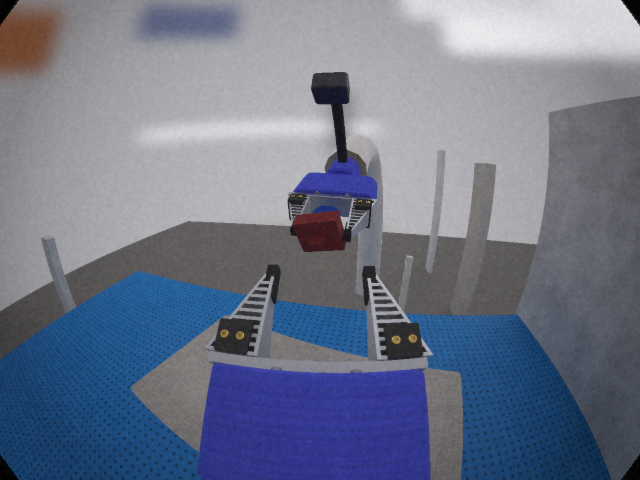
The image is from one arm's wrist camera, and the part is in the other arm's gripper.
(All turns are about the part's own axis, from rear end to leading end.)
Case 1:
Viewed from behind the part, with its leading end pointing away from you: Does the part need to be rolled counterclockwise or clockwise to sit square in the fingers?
counterclockwise
